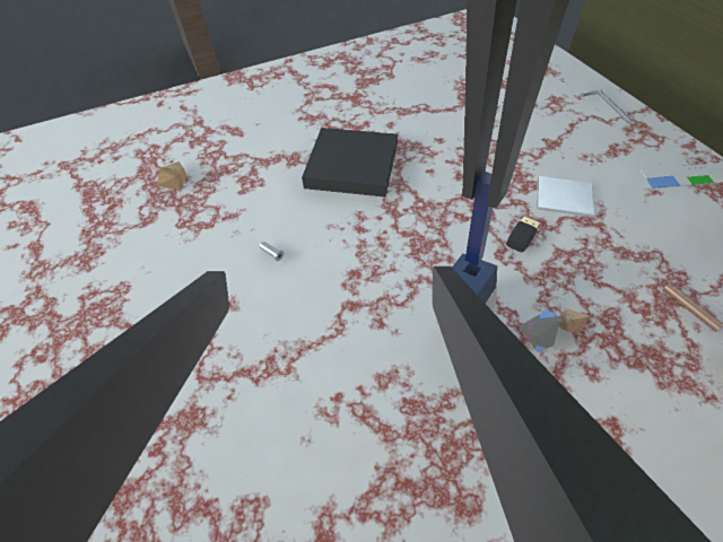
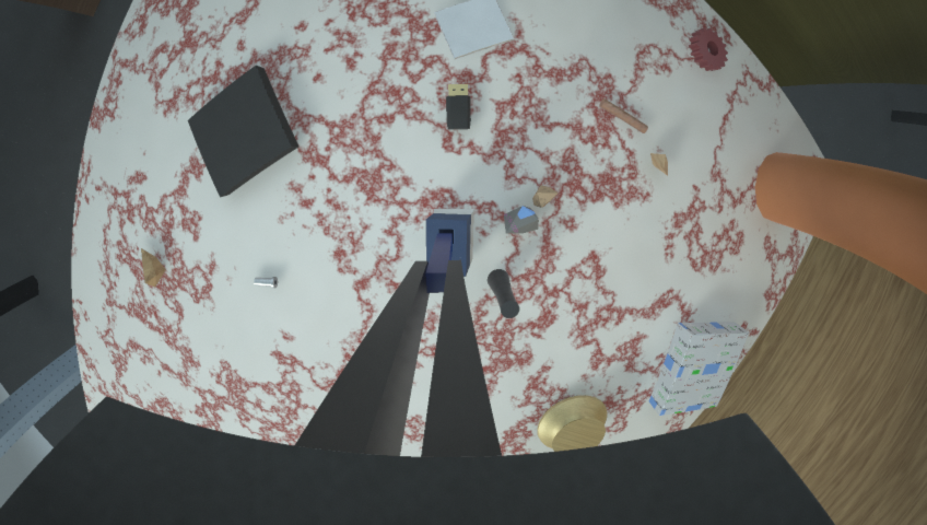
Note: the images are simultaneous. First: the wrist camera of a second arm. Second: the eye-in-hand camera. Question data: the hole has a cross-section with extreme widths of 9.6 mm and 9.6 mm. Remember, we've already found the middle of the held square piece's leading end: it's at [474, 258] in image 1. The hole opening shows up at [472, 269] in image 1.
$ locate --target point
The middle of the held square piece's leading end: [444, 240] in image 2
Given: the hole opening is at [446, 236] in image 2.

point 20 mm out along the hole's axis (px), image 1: [472, 249]
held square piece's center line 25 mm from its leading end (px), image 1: [478, 233]
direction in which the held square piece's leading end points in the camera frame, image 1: [0.08, 0.61, 0.79]
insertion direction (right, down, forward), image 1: [0.18, 0.67, 0.72]
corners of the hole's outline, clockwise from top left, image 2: [439, 228], [453, 229], [453, 244], [439, 243]
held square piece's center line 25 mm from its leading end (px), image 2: [442, 252]
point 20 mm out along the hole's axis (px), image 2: [440, 244]
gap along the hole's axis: 11.4 mm
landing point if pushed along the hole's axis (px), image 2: [448, 236]
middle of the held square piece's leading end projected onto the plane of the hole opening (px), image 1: [474, 269]
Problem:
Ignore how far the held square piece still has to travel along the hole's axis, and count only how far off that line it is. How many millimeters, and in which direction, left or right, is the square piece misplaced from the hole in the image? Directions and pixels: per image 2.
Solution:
1.1 mm, right
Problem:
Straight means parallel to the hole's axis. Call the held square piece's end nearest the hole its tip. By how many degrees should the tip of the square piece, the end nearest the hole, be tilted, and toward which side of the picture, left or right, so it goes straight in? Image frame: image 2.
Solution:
8° to the right
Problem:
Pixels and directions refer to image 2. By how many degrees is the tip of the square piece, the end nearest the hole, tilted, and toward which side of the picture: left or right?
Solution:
8° to the left
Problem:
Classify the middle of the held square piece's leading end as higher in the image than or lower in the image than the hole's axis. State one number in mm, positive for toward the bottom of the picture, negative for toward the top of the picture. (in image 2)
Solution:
0.0
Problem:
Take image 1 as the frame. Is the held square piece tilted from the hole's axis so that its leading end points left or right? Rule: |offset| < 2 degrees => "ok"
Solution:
left
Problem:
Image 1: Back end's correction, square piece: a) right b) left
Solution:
b
